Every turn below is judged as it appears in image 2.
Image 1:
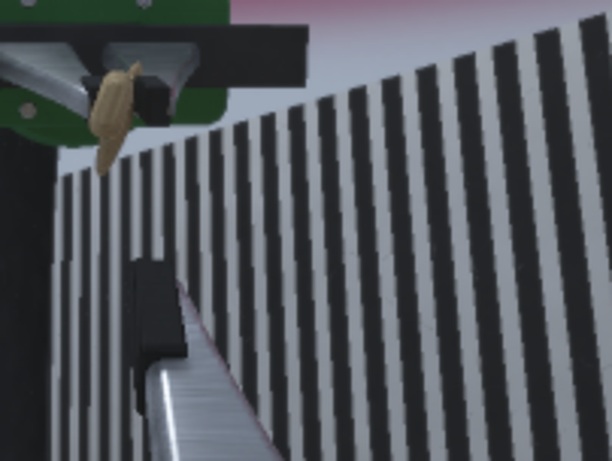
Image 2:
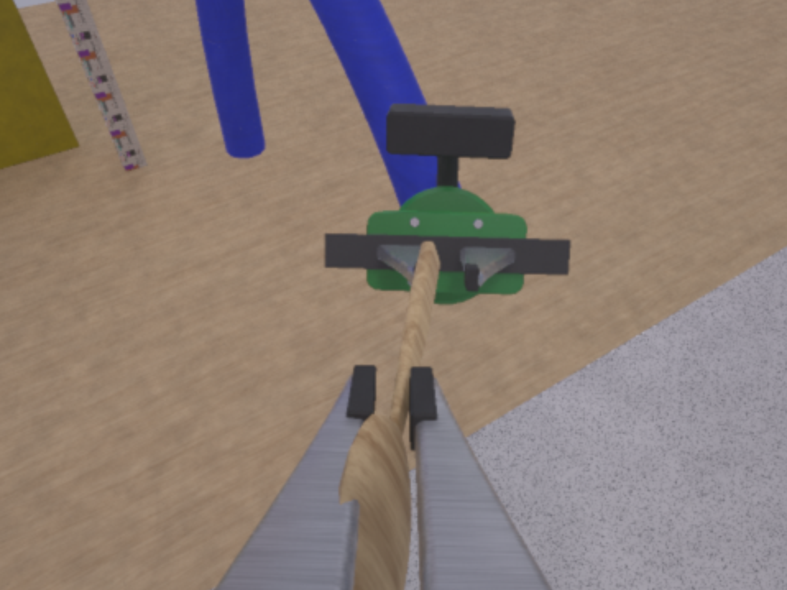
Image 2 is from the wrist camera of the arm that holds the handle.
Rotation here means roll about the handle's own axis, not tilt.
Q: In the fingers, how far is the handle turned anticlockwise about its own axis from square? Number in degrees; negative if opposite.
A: 20
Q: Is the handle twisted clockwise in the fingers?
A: no
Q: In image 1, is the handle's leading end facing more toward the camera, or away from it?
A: toward
